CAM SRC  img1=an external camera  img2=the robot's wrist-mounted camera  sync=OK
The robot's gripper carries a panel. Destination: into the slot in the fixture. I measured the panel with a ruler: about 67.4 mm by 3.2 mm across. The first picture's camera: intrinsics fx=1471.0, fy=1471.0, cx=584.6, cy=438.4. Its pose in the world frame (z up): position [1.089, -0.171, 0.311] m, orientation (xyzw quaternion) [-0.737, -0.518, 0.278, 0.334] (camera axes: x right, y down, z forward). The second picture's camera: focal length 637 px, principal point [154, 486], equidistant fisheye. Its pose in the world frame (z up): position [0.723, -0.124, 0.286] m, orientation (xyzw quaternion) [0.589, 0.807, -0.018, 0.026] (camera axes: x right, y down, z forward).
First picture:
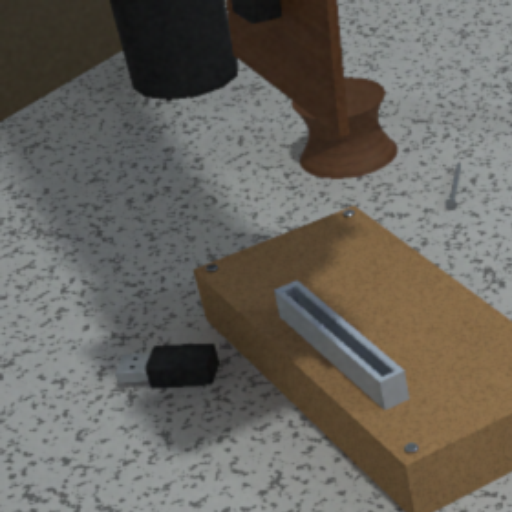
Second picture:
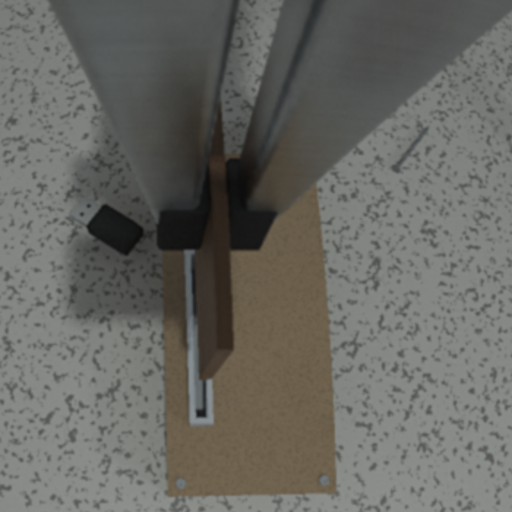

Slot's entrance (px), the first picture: [336, 328]
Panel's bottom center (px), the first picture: [288, 93]
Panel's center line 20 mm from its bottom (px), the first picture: [281, 30]
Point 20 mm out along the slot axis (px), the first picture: [326, 278]
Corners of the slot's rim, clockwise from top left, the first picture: [283, 290], [294, 285], [394, 370], [382, 375]
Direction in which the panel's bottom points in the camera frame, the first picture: [-0.02, 0.78, 0.63]
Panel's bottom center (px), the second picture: [200, 258]
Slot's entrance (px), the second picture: [198, 332]
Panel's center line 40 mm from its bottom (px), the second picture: [214, 203]
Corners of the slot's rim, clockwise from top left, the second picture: [190, 253], [201, 253], [207, 417], [195, 417]
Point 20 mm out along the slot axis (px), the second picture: [199, 320]
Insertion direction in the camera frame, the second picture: [0.06, 0.00, 1.00]
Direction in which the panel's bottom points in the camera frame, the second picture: [0.00, -0.05, 1.00]
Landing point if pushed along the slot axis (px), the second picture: [199, 332]
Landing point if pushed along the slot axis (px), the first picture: [336, 328]
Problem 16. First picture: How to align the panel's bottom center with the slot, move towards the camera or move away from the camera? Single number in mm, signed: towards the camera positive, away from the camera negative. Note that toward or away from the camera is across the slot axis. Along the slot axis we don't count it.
0.2
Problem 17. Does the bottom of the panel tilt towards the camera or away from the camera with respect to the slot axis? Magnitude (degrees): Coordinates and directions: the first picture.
Away, 1.3°
